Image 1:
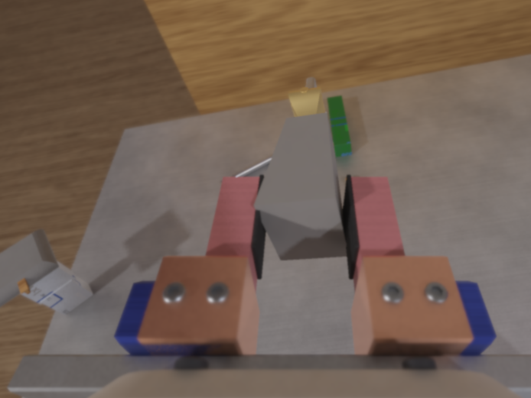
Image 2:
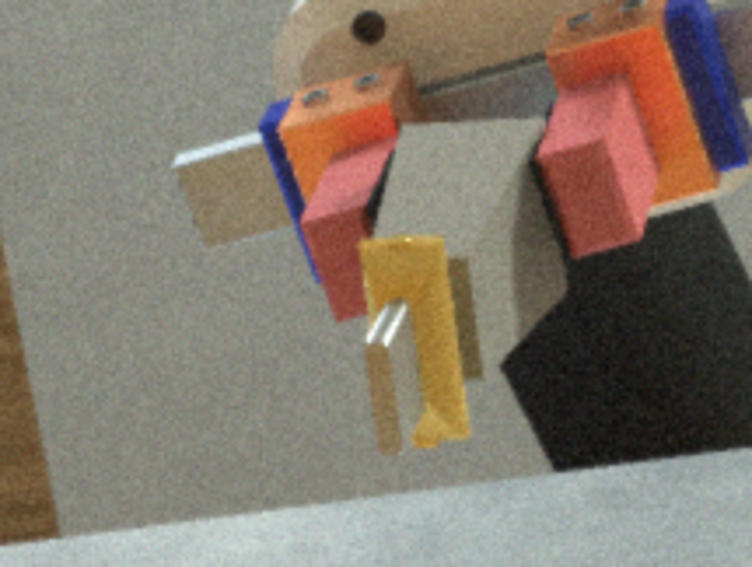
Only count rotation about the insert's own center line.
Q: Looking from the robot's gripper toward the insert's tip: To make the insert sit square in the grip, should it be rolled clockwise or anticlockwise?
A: Clockwise
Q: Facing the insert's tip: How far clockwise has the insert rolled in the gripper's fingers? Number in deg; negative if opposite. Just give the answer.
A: 12
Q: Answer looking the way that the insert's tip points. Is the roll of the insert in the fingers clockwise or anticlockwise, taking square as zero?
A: Anticlockwise
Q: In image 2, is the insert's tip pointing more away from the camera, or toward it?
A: Toward
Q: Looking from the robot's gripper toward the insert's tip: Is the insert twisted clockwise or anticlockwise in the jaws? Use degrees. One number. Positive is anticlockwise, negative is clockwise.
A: 12
